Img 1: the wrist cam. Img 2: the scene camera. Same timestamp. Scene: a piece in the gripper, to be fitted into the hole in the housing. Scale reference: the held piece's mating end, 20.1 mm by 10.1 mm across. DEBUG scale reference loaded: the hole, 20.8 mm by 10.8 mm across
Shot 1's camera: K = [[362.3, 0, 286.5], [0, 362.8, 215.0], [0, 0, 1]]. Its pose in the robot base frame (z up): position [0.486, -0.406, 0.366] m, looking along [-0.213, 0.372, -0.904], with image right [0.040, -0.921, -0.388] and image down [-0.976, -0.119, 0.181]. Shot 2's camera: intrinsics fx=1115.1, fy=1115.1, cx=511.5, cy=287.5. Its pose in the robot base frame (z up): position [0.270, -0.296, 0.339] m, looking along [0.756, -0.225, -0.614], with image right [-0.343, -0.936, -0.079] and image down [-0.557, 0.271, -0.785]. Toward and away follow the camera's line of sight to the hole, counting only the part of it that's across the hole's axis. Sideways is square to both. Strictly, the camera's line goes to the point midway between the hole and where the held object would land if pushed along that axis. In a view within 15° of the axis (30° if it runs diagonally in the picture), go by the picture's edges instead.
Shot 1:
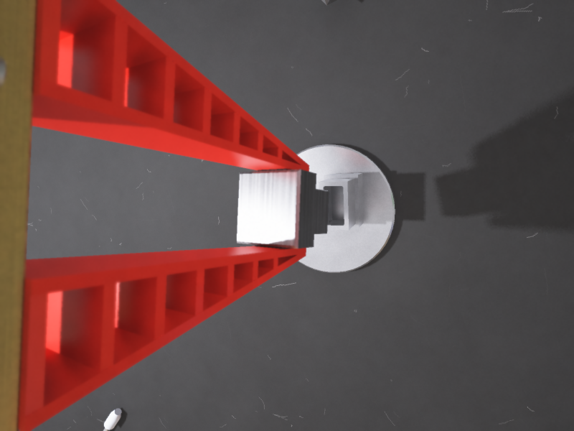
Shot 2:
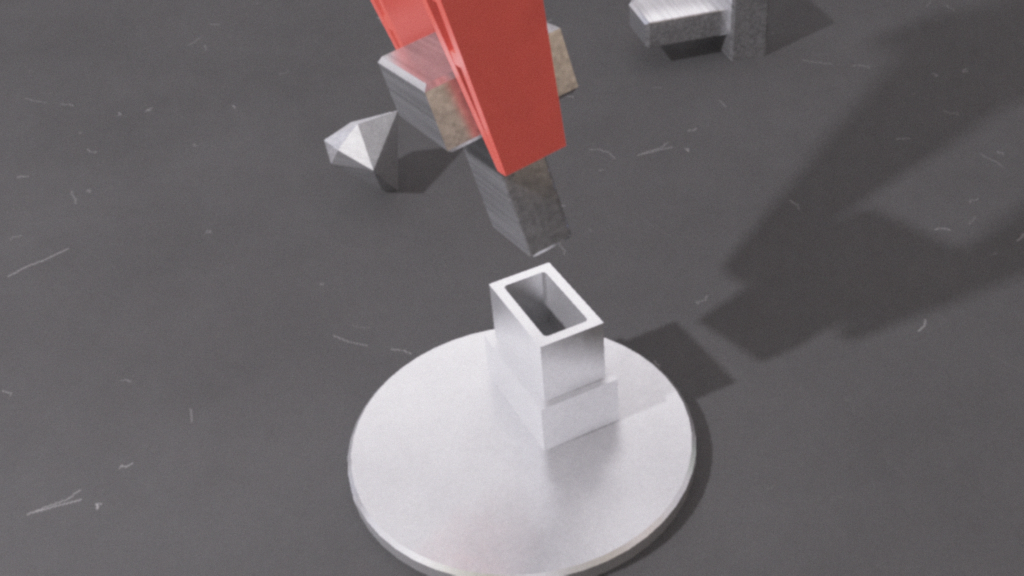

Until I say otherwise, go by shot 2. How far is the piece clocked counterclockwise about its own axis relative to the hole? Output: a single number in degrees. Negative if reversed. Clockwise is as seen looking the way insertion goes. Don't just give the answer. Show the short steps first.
Across its tip, its midline runs from (515, 243) to (549, 225)
Matched to the hole, that would run from (515, 243) to (549, 225)
So it's rolled about 0°
Answer: 0
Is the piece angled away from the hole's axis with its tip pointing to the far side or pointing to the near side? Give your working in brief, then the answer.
If it were straight, the piece would be seen about 55° from end-on
It's seen about 63° from end-on
Its back end leans 63 - 55 = 8° to the far side, so its tip points to the near side
Answer: Near side
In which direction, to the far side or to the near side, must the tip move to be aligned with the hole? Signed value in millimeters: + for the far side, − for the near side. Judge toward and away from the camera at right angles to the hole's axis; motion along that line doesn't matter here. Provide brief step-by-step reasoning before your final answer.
Shot 2: tip at (532, 234), hole at (544, 302)
Shot 1: tip at (319, 212), hole at (333, 205)
Let g be the gap along the axis, d the offset away from shot 2's camera, and s the offset to the right in shot 2
s ≈ -1.4 mm
In shot 2 it looks 14.5 mm out along the axis: 0.78 g + 0.63 d = 14.5
In shot 1 it looks 7.2 mm out along the axis: 0.31 g - 0.77 d - 0.56 s = 7.2
Solving: g = 19.1 mm, d = -0.6 mm
Answer: 0.6
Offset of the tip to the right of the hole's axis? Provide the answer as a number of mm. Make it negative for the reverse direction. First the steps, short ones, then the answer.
Tip at (532, 234), hole at (544, 302)
Gap along the axis ≈ 19.1 mm
Pushed straight in, it lands at (538, 305)
Its miss has a component of 6.4 px left
Scale that way ≈ 4.53 px/mm
Offset = 6.4 / 4.53 = 1.4 mm
Answer: -1.4
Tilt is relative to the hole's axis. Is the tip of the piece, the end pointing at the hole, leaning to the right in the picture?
Yes
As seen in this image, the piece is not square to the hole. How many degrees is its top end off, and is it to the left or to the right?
13 degrees, to the left
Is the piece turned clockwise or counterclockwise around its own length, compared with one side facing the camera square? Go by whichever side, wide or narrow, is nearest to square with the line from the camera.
Counterclockwise
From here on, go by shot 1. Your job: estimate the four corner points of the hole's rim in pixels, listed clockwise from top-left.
(323, 186), (343, 185), (344, 225), (324, 225)
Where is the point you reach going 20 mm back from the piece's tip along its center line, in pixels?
(298, 210)
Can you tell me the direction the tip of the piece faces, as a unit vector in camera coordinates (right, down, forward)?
[0.53, 0.03, 0.85]
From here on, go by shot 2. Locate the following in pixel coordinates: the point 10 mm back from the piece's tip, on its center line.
(518, 193)
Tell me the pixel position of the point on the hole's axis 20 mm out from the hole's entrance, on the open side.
(538, 228)
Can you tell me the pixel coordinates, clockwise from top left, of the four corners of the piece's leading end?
(498, 229), (531, 212), (569, 239), (533, 258)
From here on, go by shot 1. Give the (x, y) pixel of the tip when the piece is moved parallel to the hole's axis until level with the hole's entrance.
(330, 205)
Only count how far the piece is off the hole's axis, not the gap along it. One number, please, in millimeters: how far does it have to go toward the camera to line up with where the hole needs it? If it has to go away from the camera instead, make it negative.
+1.3 mm
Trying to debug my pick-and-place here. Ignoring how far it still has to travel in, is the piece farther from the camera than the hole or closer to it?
Farther
